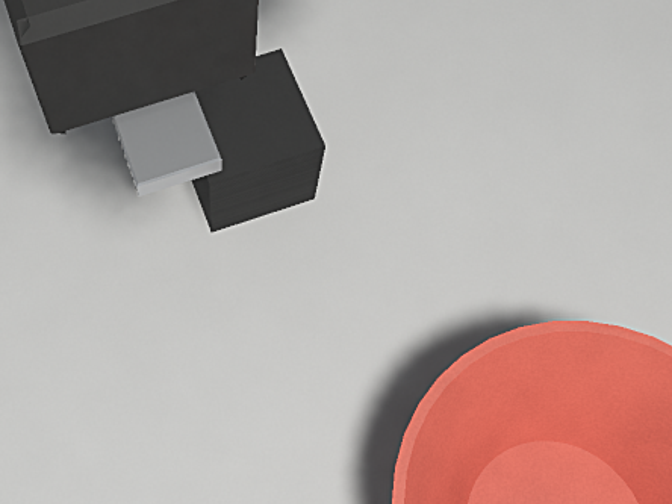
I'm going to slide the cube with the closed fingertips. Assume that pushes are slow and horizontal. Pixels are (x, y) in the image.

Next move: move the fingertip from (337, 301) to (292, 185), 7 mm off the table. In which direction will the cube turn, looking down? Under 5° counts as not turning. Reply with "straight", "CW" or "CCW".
CCW
